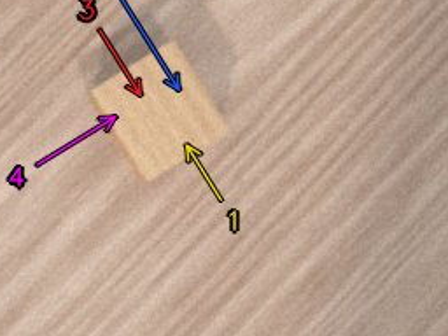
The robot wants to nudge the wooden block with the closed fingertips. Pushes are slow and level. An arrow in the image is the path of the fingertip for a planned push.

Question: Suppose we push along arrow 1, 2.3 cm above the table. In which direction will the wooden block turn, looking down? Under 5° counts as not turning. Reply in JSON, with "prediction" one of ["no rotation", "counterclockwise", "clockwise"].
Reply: {"prediction": "no rotation"}
